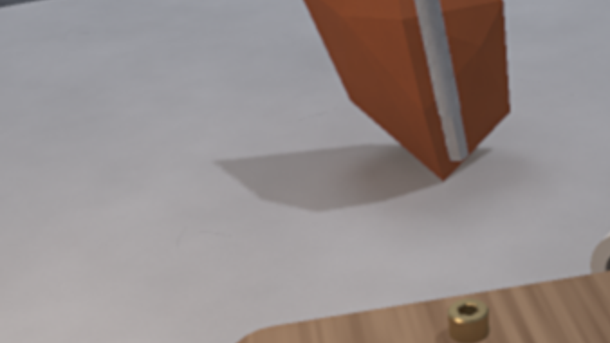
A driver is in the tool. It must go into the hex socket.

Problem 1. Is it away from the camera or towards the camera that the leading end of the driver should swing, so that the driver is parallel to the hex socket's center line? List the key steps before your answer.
If it were straight, the driver would be seen about 64° from end-on
It's seen about 54° from end-on
Its back end leans 64 - 54 = 10° towards the camera, so its leading end points away from the camera
So: Towards

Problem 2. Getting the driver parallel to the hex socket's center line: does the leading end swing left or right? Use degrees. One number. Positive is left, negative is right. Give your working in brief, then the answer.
Leading end at [458, 155]
20 mm back along its center line: [439, 61]
If it were straight, that would be at [452, 49]
The difference has a component of 13.6 px left
At about 5.82 px/mm, that's 13.6 / 5.82 = 2.3 mm
Its back end leans asin(2.3 / 20) = 7° that way, so its leading end points right
So: +7

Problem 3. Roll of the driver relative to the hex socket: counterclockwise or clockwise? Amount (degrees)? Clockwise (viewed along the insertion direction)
Unclear from this view: somewhere between 32 degrees clockwise and 7 degrees counterclockwise. I'd look again from closer, or from another side.

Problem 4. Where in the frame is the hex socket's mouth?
[468, 309]

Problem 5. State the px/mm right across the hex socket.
4.9

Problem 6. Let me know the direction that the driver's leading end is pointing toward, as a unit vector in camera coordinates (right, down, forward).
[0.16, 0.66, 0.73]

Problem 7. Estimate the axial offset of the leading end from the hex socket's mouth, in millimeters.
34.9 mm

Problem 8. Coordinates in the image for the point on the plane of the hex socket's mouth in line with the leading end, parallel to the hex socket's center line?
[467, 311]
